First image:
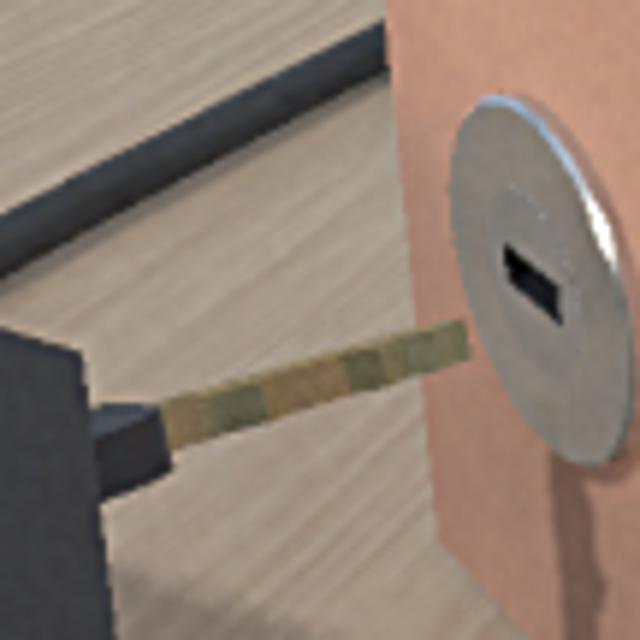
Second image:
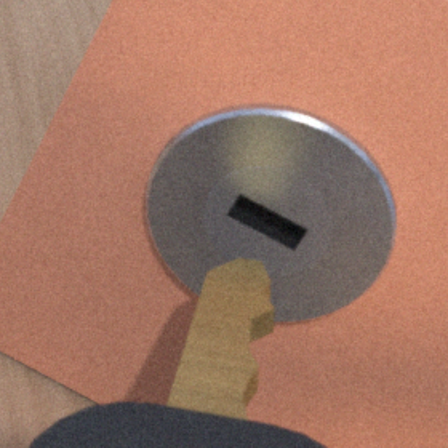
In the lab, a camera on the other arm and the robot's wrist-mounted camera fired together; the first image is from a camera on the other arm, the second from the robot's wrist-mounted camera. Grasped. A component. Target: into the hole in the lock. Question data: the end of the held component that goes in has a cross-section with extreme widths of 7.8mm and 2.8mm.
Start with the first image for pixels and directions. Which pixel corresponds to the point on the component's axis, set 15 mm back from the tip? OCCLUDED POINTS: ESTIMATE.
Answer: (254, 400)

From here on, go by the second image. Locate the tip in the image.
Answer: (249, 270)

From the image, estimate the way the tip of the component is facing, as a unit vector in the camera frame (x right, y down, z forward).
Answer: [0.23, -0.33, 0.92]

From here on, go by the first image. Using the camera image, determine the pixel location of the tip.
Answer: (462, 338)

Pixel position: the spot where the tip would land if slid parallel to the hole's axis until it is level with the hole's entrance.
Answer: (534, 313)

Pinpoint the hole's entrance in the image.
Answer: (532, 283)

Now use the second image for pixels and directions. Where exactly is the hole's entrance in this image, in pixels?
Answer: (267, 222)

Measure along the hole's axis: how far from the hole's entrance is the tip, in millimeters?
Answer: 5.6 mm

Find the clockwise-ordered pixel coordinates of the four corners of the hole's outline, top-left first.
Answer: (239, 193), (308, 229), (294, 250), (226, 214)

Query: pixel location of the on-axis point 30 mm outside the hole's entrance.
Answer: (226, 441)

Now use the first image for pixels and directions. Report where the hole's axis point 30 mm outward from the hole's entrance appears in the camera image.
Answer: (113, 421)

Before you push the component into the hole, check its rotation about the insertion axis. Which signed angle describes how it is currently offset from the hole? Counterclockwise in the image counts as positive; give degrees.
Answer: +25°

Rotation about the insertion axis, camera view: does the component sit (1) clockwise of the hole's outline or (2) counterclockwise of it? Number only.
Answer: 2

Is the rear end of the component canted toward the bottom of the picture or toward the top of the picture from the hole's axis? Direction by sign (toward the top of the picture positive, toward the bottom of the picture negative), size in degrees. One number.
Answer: 2

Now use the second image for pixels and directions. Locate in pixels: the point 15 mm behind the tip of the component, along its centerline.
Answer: (225, 371)

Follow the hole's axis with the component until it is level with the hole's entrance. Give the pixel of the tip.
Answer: (256, 237)

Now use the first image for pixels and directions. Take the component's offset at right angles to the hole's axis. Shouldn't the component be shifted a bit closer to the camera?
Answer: Yes

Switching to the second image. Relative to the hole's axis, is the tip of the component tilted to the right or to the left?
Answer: right

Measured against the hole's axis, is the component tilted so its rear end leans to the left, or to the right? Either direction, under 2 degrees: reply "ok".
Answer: ok

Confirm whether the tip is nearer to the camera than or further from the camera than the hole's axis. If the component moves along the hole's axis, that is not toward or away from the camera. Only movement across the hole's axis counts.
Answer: further
